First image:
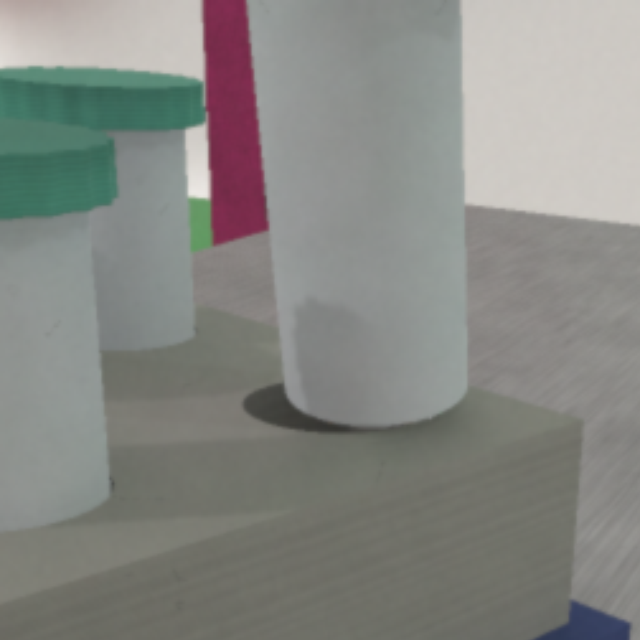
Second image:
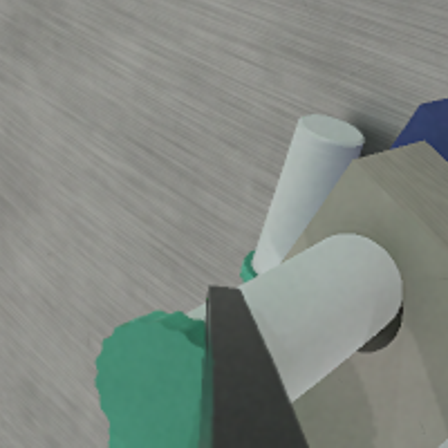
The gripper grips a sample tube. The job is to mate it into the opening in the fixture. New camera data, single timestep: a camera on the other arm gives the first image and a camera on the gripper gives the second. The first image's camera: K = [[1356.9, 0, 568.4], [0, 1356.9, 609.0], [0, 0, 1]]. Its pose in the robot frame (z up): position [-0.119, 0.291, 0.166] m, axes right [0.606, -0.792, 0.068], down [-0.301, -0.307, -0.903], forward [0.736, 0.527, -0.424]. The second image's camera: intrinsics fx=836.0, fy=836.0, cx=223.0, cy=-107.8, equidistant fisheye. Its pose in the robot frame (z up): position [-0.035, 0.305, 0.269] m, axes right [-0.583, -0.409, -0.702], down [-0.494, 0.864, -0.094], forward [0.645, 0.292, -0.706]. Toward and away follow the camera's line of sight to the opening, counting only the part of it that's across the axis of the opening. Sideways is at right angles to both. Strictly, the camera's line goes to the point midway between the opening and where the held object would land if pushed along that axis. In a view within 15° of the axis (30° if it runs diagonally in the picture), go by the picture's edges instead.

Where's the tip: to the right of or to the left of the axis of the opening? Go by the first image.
right
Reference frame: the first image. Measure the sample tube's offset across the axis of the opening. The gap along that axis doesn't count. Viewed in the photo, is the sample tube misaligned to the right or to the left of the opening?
Right
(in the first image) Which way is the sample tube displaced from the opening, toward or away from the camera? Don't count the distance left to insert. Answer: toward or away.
toward
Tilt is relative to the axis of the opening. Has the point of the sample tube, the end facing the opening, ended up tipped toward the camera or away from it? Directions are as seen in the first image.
Away from it
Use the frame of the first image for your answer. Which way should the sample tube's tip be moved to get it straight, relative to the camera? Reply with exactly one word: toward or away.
toward
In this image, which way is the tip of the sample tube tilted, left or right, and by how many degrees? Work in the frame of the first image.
Right, 4 degrees
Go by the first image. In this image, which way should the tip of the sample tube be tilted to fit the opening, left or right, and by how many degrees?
Left, 4 degrees
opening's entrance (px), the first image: [336, 404]
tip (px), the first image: [377, 391]
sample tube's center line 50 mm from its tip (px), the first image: [356, 25]
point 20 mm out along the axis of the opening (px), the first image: [336, 268]
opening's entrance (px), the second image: [356, 302]
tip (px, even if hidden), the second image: [354, 283]
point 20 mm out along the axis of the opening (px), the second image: [304, 325]
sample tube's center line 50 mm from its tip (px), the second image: [236, 361]
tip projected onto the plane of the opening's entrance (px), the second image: [361, 280]
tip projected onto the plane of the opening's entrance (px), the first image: [377, 410]
